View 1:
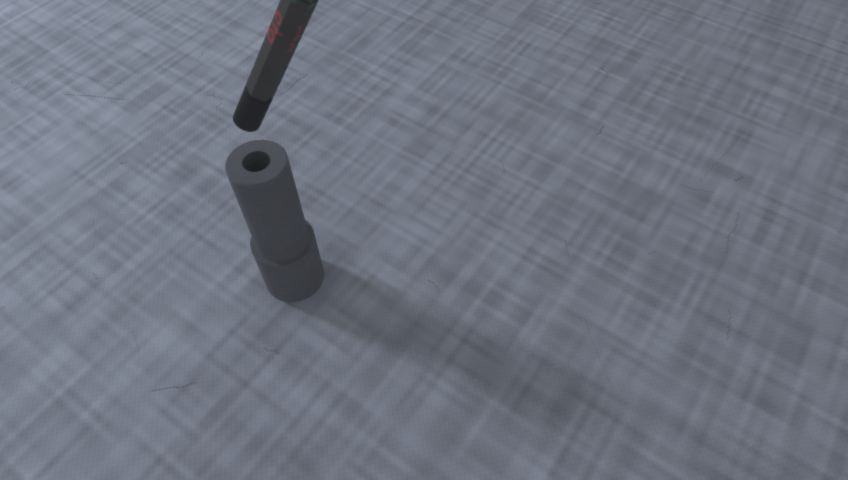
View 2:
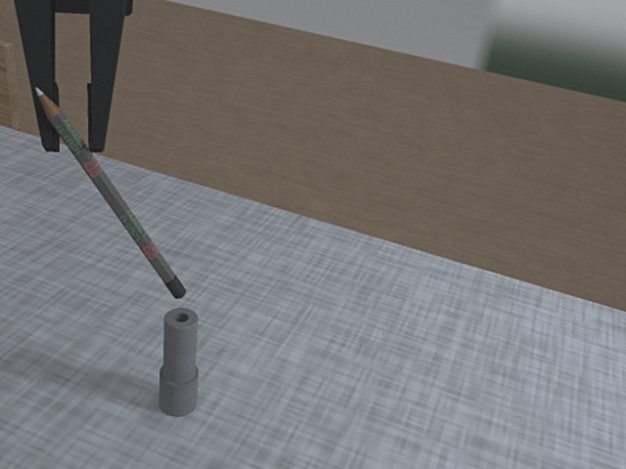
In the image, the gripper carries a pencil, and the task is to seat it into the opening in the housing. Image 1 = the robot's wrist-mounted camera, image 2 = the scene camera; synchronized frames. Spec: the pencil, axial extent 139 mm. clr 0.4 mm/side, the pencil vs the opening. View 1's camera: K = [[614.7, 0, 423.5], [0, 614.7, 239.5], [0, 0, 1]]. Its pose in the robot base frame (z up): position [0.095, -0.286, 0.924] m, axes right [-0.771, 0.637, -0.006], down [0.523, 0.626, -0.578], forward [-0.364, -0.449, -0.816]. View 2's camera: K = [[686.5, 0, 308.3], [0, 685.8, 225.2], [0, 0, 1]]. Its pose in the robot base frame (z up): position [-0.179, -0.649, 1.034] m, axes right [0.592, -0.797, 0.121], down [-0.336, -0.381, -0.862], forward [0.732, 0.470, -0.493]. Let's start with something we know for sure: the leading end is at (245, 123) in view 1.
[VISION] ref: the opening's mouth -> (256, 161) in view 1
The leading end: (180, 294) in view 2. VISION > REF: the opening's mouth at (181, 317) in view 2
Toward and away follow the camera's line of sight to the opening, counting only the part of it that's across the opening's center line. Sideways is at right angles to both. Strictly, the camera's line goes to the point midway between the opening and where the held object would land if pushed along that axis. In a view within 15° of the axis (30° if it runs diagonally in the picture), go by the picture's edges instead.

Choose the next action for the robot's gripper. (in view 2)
Tilt the pencil's back end 29.3 degrees to the right and 4.0 degrees further from the camera, pivoting on its leading end. Move the pencil 0.7 mm to the right. Then slide it straight in.

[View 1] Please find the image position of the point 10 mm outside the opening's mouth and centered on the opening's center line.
(248, 138)

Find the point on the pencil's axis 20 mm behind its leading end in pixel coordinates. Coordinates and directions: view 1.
(266, 75)

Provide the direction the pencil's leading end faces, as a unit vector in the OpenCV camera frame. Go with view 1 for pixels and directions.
[-0.49, 0.51, 0.71]

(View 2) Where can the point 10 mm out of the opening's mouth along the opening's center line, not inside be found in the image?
(181, 303)

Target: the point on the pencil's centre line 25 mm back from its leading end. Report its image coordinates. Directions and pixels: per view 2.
(159, 264)

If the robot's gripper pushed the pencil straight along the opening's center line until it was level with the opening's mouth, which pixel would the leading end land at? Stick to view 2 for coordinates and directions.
(180, 317)

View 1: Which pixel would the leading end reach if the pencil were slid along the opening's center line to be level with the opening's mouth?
(258, 161)

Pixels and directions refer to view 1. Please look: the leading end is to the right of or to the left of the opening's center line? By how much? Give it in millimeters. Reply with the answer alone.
Right, 0.6 mm

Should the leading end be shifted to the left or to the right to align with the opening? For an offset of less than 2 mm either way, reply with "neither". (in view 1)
neither

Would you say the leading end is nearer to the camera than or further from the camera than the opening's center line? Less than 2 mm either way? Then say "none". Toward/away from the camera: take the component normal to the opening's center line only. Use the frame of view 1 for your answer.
none
